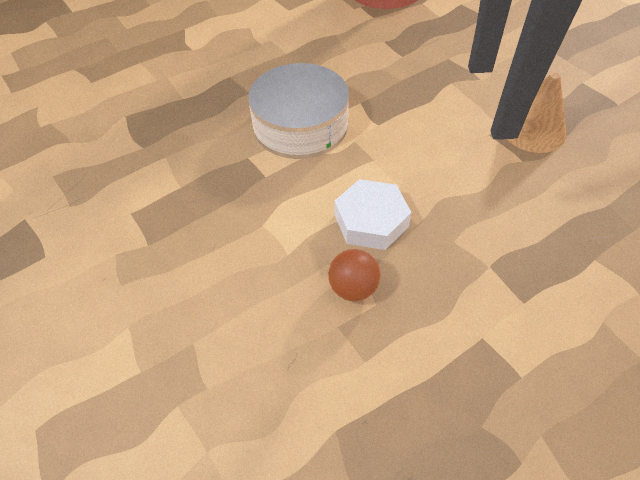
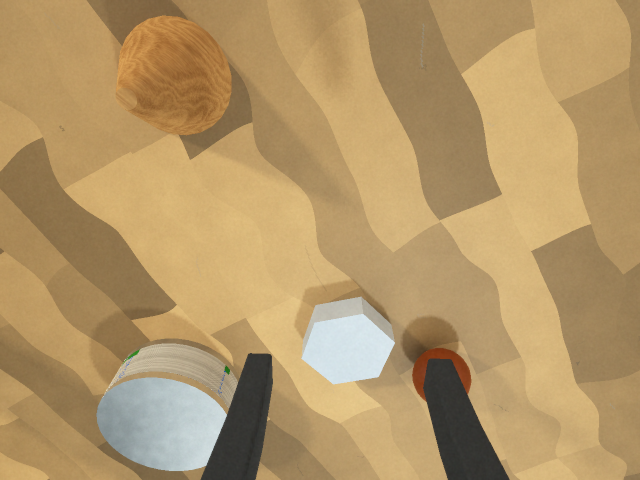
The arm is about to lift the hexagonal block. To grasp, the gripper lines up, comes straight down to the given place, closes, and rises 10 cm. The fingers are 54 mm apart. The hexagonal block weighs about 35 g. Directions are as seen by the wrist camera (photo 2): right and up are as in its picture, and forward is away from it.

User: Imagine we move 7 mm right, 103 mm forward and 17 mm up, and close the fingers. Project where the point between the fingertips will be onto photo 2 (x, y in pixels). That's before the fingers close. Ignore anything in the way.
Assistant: (349, 290)

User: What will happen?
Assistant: The fingers miss it, and close on air.
